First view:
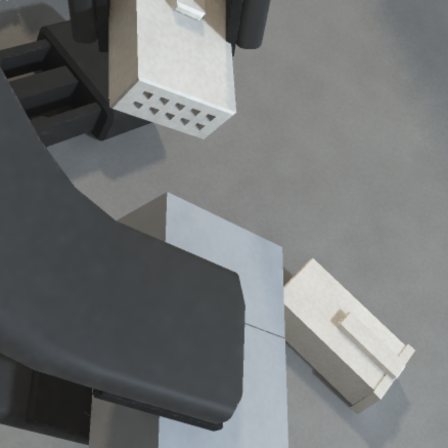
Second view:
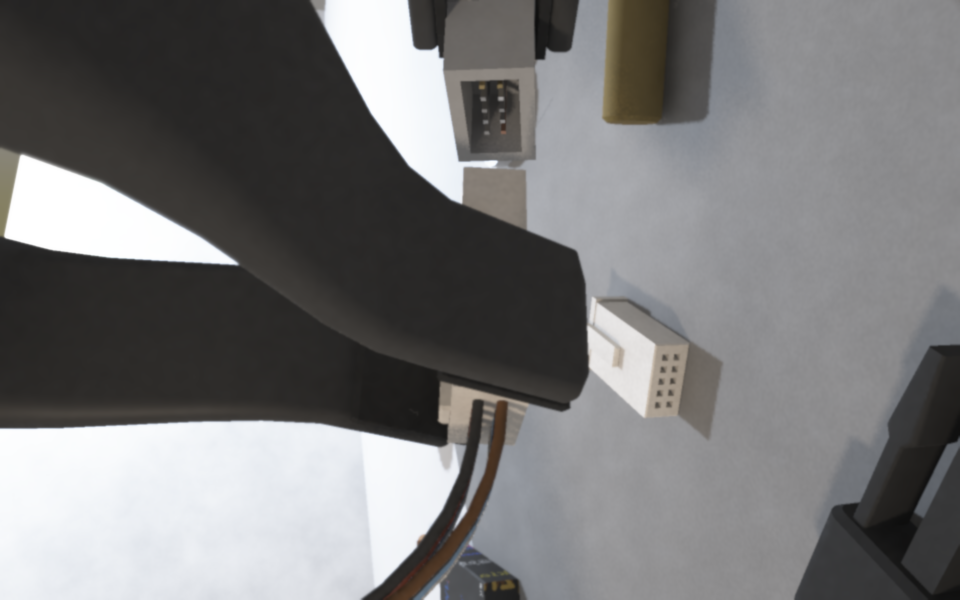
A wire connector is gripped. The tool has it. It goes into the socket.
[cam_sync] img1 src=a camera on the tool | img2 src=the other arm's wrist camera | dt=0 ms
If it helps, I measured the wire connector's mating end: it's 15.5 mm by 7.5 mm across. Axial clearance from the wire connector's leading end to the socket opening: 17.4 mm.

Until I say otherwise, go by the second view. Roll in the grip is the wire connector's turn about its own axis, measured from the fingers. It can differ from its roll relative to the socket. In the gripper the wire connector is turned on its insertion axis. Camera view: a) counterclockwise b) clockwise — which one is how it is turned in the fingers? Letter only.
a

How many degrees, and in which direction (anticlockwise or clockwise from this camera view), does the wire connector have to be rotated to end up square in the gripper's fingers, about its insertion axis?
32°, clockwise

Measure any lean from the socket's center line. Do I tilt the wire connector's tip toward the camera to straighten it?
Yes.

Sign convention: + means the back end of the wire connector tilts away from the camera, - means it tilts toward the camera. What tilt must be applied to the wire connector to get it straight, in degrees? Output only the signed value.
+4

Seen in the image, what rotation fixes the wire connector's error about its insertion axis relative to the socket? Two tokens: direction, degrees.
anticlockwise 8

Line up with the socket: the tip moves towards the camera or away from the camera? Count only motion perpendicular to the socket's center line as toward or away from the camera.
away

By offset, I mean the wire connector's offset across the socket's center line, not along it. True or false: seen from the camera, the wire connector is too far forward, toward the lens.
True
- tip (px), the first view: [173, 111]
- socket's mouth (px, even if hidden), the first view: [194, 237]
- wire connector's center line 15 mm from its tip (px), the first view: [169, 21]
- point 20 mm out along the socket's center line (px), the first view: [197, 108]
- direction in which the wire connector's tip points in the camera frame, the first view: [0.02, 0.94, -0.34]
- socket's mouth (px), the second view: [492, 118]
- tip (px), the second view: [489, 205]
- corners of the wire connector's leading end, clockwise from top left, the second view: [463, 164], [526, 168], [512, 241], [457, 238]
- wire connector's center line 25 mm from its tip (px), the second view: [487, 385]
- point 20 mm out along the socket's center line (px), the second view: [490, 239]
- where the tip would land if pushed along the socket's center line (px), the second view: [491, 99]
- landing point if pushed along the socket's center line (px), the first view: [169, 226]

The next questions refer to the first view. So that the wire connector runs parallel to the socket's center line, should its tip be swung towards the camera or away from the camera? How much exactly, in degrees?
towards, 2°
